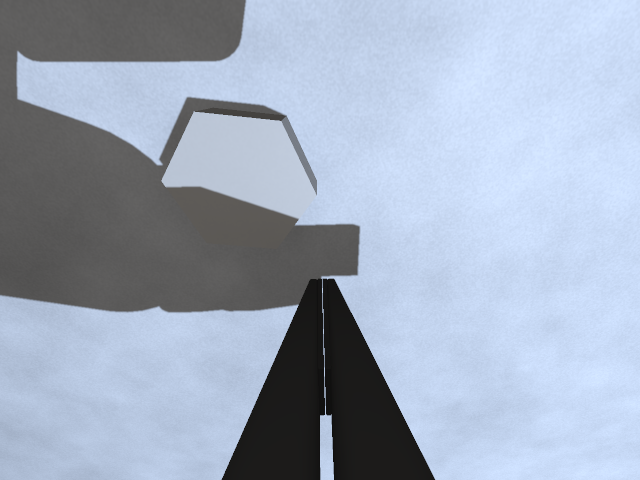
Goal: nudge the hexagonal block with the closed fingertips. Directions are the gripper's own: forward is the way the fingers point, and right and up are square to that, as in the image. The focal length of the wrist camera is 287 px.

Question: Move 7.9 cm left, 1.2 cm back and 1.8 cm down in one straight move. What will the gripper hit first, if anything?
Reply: Nothing

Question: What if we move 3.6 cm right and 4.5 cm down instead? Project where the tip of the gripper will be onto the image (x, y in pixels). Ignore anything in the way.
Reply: (415, 386)

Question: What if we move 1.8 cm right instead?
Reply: (377, 298)
